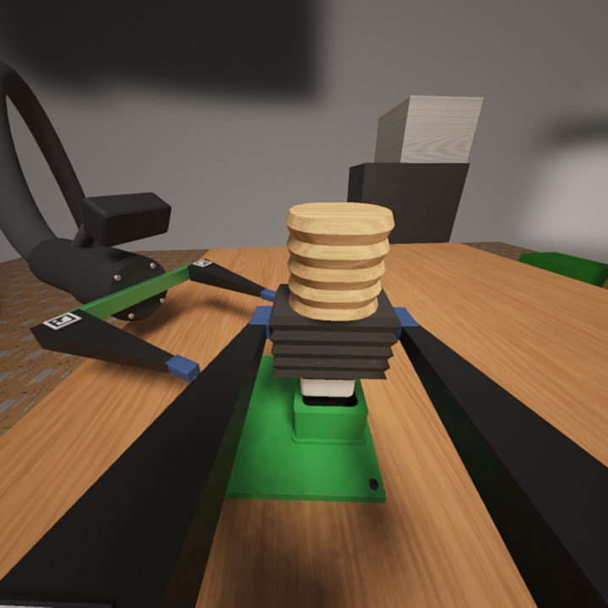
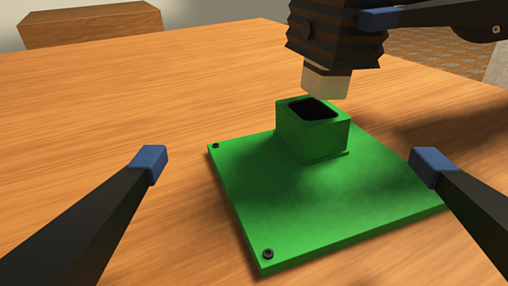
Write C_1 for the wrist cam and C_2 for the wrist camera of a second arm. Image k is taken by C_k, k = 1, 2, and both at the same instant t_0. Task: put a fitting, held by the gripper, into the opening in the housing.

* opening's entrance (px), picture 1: (329, 390)
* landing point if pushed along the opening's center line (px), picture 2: (319, 109)
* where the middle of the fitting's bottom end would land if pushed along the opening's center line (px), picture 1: (325, 396)
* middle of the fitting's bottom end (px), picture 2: (321, 92)
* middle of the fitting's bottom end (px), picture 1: (325, 382)
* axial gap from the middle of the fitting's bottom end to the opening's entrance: 12.0 mm
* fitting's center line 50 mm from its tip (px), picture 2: (335, 8)
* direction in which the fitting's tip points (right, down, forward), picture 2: [-0.05, 0.87, 0.50]
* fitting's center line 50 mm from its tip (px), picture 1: (331, 317)
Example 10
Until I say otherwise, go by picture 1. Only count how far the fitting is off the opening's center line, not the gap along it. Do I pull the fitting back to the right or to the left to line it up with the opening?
right
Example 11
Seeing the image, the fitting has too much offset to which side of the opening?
The left
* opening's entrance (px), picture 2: (310, 108)
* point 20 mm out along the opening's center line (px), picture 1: (330, 367)
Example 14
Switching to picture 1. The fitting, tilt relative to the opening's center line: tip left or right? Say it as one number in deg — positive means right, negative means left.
-1
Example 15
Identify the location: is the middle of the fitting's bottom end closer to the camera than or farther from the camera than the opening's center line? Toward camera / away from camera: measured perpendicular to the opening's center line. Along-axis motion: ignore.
closer
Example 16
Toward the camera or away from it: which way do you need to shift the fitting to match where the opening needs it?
Away
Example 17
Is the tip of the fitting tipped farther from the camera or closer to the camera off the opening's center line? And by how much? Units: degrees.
farther, 6°
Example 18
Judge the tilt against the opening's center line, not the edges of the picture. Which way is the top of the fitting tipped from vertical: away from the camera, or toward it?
toward
